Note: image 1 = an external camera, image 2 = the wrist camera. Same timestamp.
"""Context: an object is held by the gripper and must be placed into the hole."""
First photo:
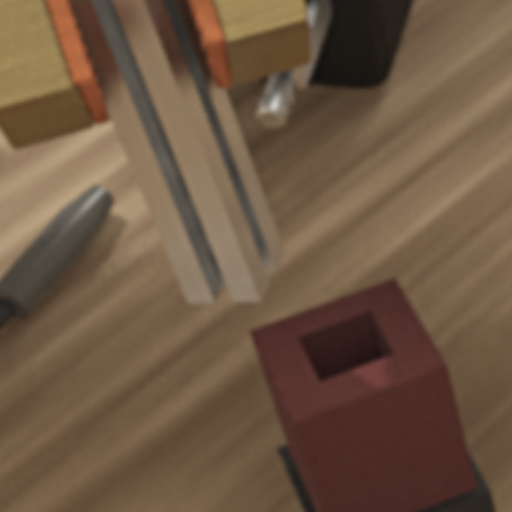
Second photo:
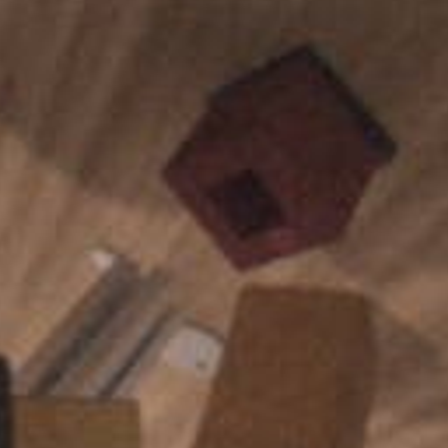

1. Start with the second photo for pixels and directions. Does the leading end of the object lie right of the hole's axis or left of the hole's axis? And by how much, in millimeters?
Left, 4.9 mm
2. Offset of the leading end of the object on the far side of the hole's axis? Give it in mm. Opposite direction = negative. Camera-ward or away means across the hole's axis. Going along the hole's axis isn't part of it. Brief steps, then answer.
The second photo: tip at (151, 289), hole at (246, 205)
The first photo: tip at (237, 278), hole at (345, 345)
Let g be the gap along the axis, d the offset away from the second photo's camera, and s the offset to the right in the second photo
s ≈ -4.9 mm
In the second photo it looks 18.2 mm out along the axis: 0.68 g + 0.73 d + 0.02 s = 18.2
In the first photo it looks 12.1 mm out along the axis: 0.78 g - 0.34 d - 0.53 s = 12.1
Solving: g = 16.4 mm, d = 9.8 mm
Answer: 9.8
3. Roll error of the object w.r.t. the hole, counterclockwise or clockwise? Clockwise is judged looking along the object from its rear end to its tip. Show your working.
Across its tip, its midline runs from (124, 281) to (180, 298)
Matched to the hole, that would run from (131, 296) to (173, 282)
So it's rolled about 34° clockwise
Answer: Clockwise
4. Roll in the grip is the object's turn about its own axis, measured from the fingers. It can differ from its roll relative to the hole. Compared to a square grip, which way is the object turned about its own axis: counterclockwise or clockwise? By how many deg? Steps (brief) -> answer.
Across its tip, its midline runs from (124, 281) to (180, 298)
Square in the fingers, that would run from (130, 295) to (174, 284)
So it's rolled about 31° clockwise
Answer: Clockwise, 31 degrees
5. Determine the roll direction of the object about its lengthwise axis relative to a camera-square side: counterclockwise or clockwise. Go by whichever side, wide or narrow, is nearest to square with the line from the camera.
Counterclockwise
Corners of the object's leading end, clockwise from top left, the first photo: (214, 255), (285, 253), (260, 301), (188, 303)
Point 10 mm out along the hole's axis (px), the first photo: (329, 289)
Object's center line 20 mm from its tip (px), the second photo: (77, 380)
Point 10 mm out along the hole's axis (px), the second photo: (221, 245)
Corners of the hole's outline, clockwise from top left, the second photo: (201, 189), (251, 167), (292, 223), (242, 241)
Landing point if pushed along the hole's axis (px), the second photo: (196, 224)
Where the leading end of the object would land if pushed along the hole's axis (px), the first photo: (268, 372)
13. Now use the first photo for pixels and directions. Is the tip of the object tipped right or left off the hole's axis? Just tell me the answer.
Right
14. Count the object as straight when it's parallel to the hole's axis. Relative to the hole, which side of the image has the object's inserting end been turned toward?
Right
